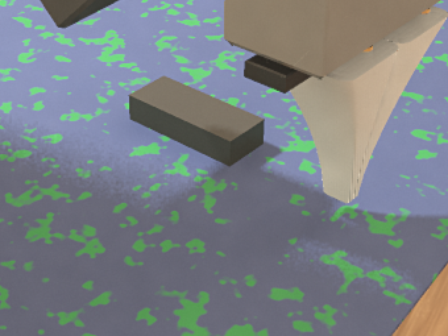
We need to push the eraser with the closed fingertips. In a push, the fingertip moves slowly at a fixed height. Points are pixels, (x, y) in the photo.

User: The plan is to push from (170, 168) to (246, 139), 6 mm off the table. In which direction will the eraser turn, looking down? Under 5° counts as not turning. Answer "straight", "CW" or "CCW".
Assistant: CCW

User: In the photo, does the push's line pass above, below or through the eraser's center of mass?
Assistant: Below it

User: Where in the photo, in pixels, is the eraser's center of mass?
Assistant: (195, 119)

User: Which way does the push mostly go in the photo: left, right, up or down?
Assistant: right
